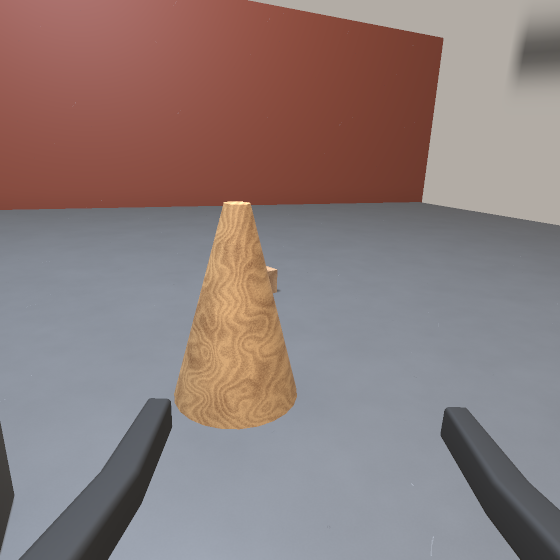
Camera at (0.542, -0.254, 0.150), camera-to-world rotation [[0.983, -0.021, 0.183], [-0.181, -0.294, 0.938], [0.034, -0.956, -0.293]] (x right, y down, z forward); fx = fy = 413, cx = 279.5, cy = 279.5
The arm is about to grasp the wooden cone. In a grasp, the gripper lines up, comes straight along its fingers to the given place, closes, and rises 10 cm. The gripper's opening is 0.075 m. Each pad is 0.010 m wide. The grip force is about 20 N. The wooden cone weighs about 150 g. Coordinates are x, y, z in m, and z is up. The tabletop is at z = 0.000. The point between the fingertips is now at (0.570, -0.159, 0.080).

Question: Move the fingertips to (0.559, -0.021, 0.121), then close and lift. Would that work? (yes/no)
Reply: no

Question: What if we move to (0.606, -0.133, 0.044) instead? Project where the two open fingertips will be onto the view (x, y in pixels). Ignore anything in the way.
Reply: (278, 448) and (476, 454)

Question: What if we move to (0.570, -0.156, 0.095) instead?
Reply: (170, 362) and (445, 371)

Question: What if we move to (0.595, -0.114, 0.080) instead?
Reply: (245, 339) and (437, 345)

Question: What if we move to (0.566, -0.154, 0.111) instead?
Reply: (150, 301) and (434, 310)

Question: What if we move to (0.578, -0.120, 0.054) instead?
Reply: (203, 409) and (396, 414)

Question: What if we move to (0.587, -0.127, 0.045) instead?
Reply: (226, 438) and (421, 444)

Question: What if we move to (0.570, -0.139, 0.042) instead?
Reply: (180, 473) and (395, 479)
